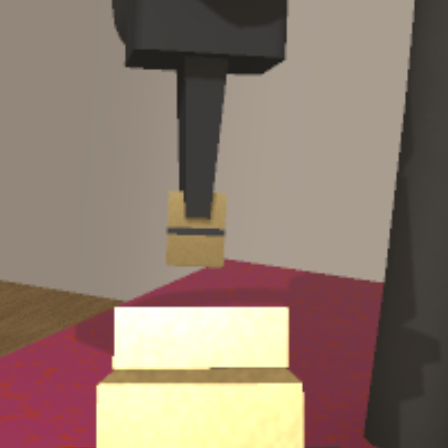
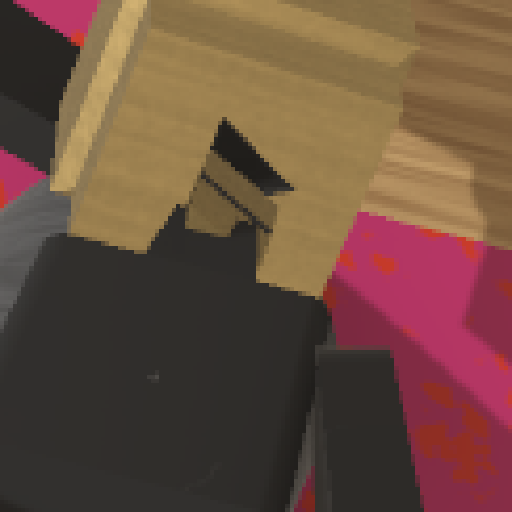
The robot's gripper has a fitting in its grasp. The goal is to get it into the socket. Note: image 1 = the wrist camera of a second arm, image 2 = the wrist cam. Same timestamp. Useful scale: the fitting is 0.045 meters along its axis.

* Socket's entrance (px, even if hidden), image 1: (204, 315)
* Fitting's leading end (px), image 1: (192, 265)
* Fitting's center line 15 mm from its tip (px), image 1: (198, 136)
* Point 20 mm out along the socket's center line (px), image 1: (204, 147)
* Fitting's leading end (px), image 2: (227, 192)
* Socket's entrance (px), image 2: (234, 172)
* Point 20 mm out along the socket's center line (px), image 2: (239, 323)
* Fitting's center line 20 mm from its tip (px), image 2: (175, 346)
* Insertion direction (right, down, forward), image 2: [-0.04, -0.34, 0.94]
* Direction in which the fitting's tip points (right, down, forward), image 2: [0.14, -0.32, 0.94]
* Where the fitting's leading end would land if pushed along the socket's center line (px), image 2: (226, 153)
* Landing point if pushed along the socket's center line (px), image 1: (192, 314)
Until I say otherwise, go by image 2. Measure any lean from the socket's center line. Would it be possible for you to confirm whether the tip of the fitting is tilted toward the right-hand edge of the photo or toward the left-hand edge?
It is tilted toward the right-hand edge.
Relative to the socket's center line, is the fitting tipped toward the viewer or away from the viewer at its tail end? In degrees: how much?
1.2° toward
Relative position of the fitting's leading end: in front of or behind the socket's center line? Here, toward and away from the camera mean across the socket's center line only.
In front
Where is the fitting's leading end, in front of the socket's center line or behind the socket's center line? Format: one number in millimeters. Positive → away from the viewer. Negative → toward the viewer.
-1.6
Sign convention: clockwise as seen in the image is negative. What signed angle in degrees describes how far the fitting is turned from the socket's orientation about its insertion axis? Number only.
9.3
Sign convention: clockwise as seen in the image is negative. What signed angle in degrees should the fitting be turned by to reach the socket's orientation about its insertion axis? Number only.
-9.3
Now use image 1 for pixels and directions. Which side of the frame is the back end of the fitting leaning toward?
Right
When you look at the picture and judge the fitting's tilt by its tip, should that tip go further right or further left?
The tip should go further right.
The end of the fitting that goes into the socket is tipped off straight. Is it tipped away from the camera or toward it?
away
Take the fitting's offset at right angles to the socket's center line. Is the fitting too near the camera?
Yes
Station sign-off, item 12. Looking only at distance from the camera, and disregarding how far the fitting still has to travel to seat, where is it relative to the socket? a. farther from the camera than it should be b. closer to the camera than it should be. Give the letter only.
b
